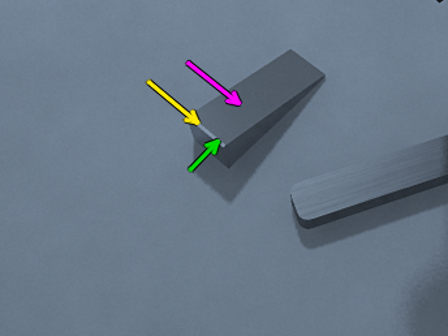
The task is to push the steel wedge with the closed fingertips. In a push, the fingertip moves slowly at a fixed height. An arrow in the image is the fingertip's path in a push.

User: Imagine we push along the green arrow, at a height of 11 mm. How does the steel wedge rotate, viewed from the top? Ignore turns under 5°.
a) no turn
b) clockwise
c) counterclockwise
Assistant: a
